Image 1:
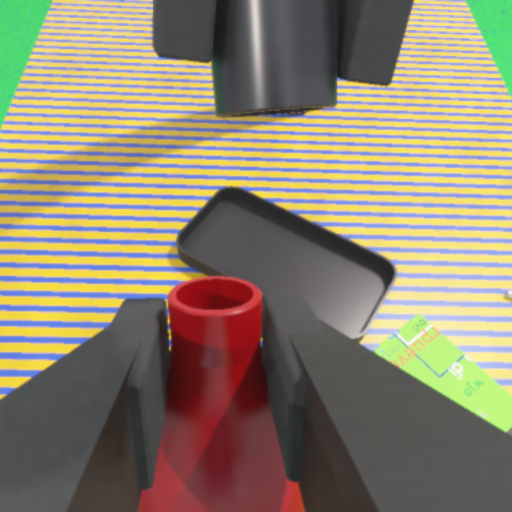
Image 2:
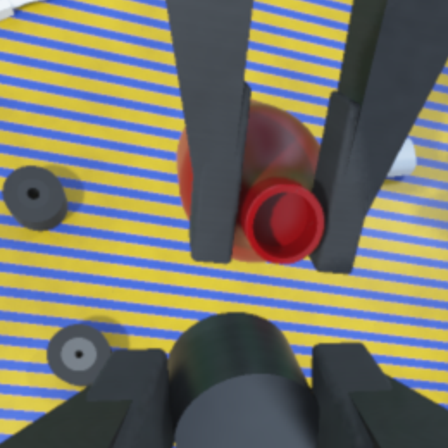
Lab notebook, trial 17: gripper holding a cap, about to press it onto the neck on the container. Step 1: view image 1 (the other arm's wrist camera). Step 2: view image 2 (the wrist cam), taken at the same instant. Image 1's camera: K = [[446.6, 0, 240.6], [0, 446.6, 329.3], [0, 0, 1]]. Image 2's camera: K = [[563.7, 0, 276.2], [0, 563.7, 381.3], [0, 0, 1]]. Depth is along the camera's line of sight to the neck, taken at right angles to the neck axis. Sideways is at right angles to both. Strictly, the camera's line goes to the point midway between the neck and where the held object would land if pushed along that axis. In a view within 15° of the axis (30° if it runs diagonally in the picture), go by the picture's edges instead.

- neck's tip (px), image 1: [214, 293]
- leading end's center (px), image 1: [275, 112]
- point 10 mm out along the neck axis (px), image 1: [213, 237]
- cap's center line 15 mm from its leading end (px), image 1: [271, 16]
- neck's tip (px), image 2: [285, 226]
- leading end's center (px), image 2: [230, 368]
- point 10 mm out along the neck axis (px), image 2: [294, 238]
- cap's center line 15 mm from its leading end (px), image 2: [245, 420]
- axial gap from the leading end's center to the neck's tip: 0.0278 m
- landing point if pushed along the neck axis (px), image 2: [217, 310]
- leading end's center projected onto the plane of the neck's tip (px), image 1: [270, 255]
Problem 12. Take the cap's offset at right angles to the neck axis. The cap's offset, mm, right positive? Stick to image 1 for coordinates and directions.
10.7 mm
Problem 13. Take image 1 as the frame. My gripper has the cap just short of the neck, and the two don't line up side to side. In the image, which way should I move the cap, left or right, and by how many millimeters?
Left, 10.7 mm
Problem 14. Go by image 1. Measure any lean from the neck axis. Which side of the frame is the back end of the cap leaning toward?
Left
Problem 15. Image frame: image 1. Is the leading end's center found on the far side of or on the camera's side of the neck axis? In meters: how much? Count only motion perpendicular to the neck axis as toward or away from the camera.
far side, 0.0205 m
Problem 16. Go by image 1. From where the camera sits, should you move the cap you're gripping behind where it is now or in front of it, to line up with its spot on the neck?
In front
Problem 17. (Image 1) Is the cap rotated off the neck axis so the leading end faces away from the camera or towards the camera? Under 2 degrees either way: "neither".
towards
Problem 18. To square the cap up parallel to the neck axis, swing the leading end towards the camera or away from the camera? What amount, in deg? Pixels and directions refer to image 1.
away, 5 degrees
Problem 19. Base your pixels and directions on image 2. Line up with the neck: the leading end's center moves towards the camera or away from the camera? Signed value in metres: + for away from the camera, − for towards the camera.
-0.0111
